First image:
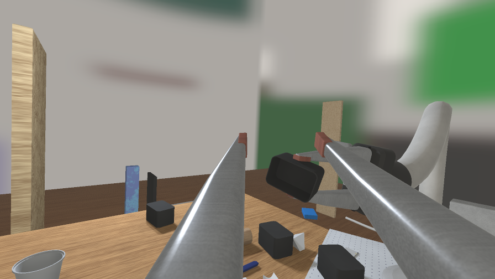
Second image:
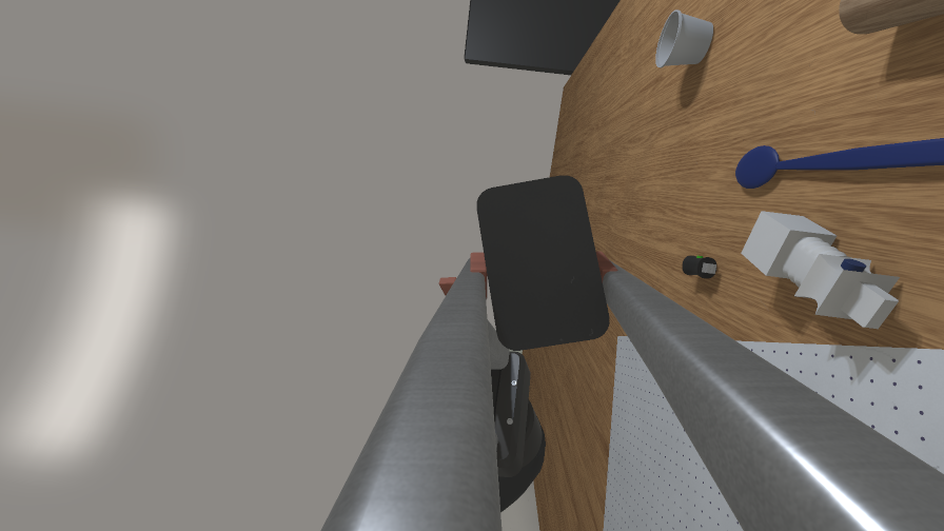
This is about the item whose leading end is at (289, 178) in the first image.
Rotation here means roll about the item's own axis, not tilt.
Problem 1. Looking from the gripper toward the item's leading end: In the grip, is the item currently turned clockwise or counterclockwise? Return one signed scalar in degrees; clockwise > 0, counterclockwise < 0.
-8
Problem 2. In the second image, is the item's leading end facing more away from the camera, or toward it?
Away
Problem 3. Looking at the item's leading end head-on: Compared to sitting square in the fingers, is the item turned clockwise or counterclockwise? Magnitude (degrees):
Clockwise, 8°
